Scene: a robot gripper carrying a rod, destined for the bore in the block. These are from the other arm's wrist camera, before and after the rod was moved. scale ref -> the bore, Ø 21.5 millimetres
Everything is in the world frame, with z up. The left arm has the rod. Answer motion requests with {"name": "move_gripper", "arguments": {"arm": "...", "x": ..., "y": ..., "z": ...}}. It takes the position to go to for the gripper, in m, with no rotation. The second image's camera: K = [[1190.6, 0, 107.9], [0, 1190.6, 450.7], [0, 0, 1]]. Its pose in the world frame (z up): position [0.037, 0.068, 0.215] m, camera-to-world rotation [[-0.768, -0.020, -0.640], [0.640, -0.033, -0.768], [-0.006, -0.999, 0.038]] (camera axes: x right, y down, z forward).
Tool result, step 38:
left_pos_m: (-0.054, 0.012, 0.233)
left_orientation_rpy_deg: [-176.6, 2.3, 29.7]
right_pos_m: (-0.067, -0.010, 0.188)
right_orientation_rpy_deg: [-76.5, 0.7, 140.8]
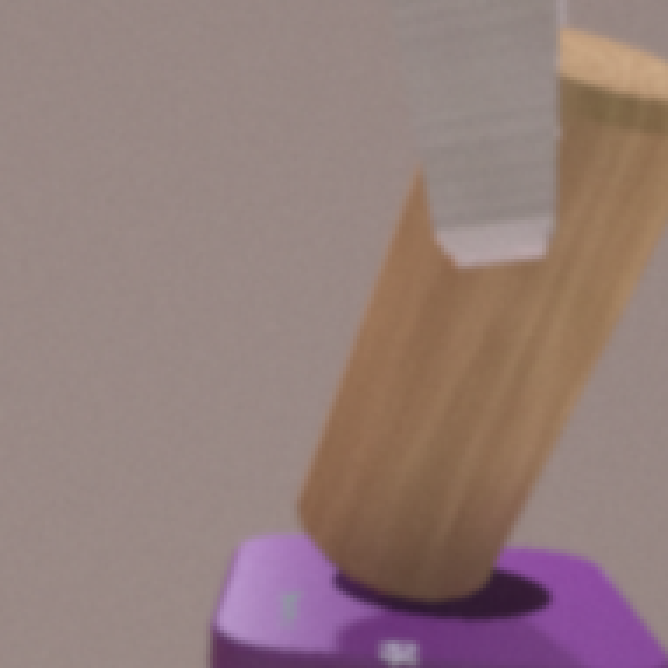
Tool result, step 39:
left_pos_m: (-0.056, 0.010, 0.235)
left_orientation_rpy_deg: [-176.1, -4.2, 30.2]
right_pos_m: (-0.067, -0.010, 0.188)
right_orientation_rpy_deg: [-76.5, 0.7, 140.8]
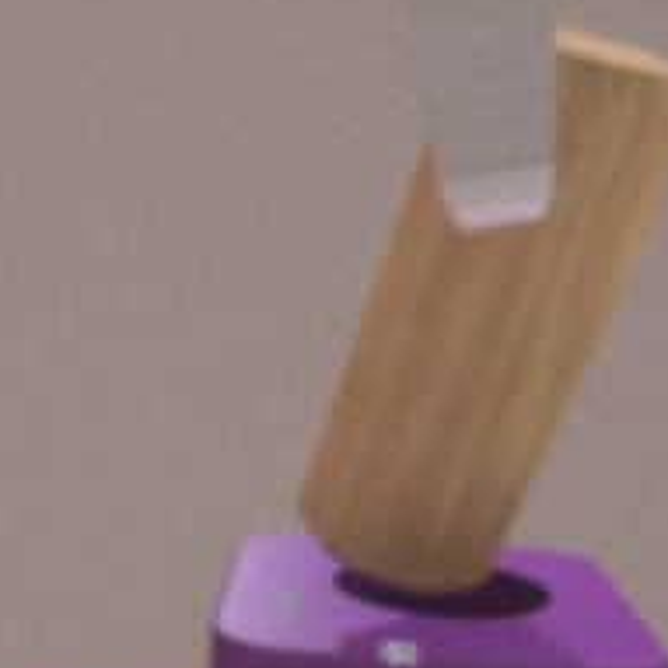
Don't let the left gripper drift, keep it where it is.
{"name": "move_gripper", "arguments": {"arm": "left", "x": -0.056, "y": 0.010, "z": 0.235}}
